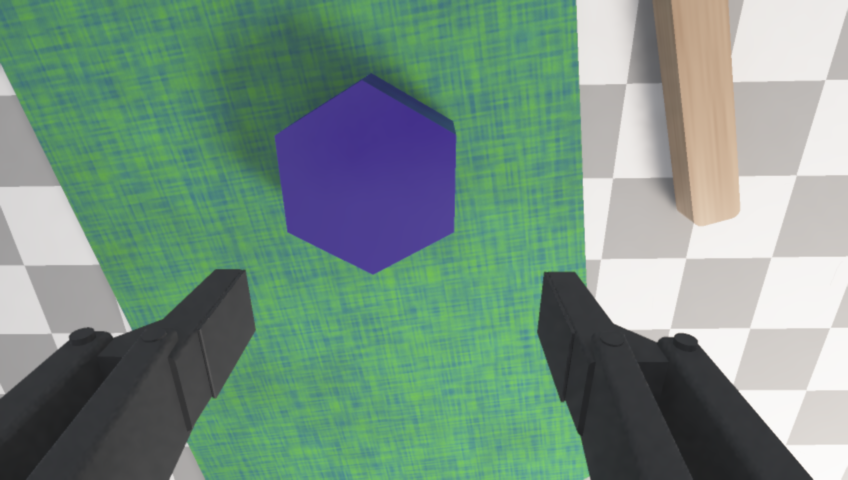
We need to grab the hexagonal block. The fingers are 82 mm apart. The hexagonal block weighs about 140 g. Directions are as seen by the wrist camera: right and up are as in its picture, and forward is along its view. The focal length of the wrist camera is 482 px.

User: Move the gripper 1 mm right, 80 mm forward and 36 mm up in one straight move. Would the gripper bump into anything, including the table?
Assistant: Yes.

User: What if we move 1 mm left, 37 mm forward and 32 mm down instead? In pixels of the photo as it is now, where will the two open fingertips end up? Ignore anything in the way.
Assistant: (286, 374) and (513, 376)

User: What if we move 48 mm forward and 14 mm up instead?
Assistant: (295, 248) and (510, 250)

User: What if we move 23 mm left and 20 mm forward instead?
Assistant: (202, 292) and (454, 294)

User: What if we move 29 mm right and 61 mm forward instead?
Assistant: (374, 281) and (574, 283)

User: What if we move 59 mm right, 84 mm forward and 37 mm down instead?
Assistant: (444, 358) and (624, 360)

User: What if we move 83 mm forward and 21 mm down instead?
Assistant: (316, 323) and (496, 324)

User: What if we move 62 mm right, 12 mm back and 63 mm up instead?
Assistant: (473, 66) and (791, 66)

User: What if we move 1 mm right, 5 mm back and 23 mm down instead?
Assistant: (250, 385) and (549, 388)
